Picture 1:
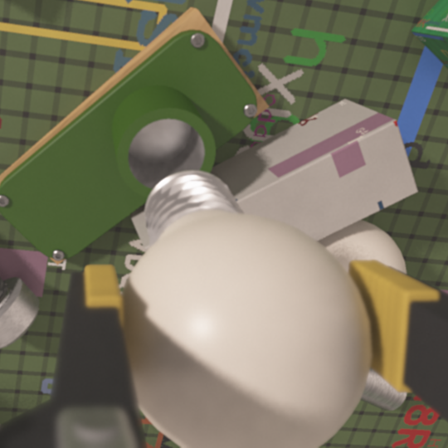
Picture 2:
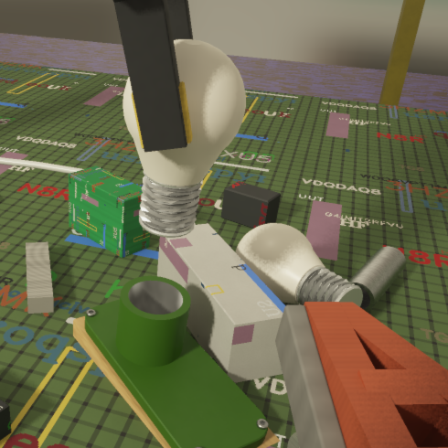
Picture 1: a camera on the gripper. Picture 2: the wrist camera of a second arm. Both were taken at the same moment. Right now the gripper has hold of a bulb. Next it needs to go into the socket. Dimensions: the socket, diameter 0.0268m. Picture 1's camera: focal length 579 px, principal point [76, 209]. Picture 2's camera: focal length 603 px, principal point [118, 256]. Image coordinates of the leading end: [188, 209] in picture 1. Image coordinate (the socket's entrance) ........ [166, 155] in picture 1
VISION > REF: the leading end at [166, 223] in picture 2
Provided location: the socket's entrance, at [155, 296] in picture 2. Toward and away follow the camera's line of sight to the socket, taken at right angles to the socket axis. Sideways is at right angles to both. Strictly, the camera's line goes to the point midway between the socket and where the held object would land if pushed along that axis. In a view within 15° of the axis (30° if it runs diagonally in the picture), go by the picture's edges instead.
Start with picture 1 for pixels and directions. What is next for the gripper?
It's lined up and straight, so slide it straight in.
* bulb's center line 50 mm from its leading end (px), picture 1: [229, 316]
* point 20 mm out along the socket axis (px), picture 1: [175, 178]
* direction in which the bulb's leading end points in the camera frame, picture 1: [0.00, -0.45, 0.89]
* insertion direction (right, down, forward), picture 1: [-0.01, -0.45, 0.90]
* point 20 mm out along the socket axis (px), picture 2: [160, 263]
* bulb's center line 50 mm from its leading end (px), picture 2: [181, 117]
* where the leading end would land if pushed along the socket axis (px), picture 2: [155, 296]
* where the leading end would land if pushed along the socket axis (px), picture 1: [166, 156]
